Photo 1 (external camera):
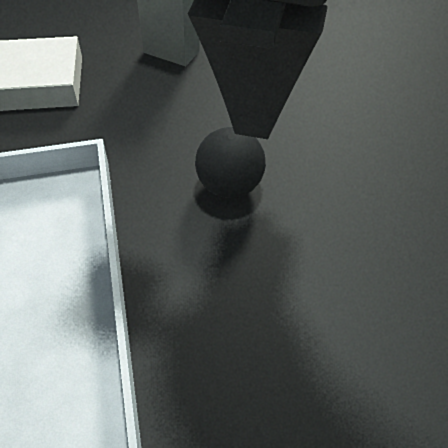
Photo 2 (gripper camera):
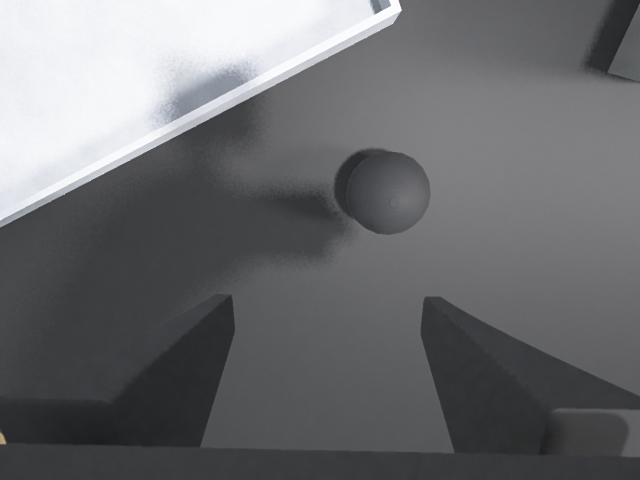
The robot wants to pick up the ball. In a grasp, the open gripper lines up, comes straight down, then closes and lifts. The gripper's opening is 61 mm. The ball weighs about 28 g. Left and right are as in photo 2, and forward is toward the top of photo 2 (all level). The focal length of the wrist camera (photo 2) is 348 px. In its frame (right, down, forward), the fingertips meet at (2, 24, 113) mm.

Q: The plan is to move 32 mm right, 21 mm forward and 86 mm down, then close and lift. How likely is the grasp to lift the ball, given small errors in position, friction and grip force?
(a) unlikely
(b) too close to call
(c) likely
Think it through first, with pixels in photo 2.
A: Open fingertips: (330, 195) and (444, 196)
Their height above the table: 25 mm
Way in: clear.
The fingers overlap it by 19 mm from their tips.
Width at the pads: 43 mm
Once gripped, the pads press on it about 10° from head-on.
Weight: about 28 g
Center of mass: (387, 193), 1 mm horizontally from the middle of where it's gripped
The pads can hold that.
Answer: c

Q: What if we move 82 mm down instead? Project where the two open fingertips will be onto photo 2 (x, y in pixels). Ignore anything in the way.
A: (272, 235) and (383, 235)

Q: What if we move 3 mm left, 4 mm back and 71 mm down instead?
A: (263, 249) and (380, 250)
